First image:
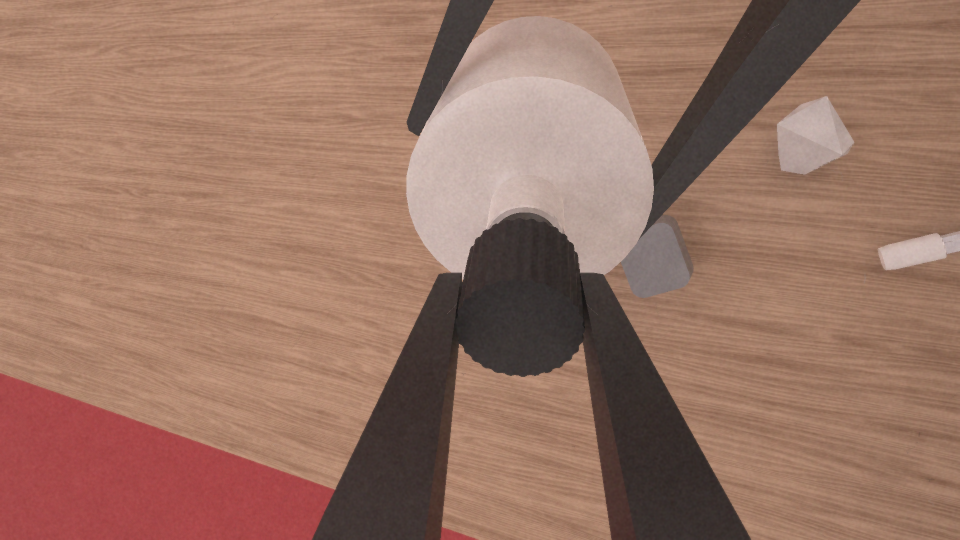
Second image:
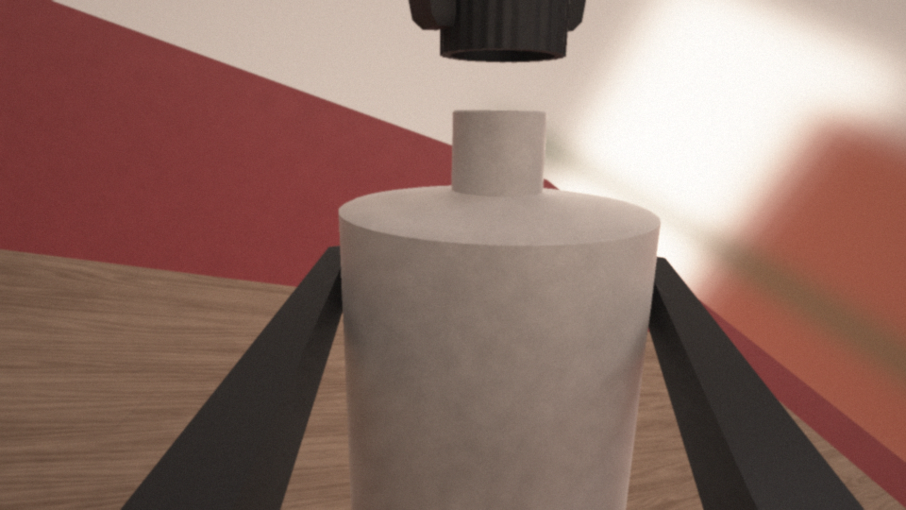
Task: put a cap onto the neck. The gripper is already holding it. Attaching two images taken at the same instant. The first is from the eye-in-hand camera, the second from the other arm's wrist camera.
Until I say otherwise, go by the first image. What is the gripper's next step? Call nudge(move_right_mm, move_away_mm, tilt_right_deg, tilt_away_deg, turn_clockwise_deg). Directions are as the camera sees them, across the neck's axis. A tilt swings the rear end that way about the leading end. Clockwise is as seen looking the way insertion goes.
nudge(0.2, -0.2, 0, 0, 0)
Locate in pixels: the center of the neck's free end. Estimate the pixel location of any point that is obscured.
[524, 241]
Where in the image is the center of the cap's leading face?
[522, 266]
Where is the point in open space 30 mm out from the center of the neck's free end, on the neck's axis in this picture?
[520, 316]
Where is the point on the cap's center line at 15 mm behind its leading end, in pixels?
[520, 306]
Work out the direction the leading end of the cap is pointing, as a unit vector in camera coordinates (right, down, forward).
[0.10, -0.58, 0.81]
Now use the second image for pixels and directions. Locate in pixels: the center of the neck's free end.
[499, 110]
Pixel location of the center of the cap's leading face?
[502, 56]
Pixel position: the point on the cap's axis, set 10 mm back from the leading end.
[504, 5]
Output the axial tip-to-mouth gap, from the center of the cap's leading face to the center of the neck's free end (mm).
11.2
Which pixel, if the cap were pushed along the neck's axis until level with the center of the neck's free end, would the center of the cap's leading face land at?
[500, 110]
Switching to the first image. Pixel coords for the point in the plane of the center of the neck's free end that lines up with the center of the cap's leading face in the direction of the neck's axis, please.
[524, 241]
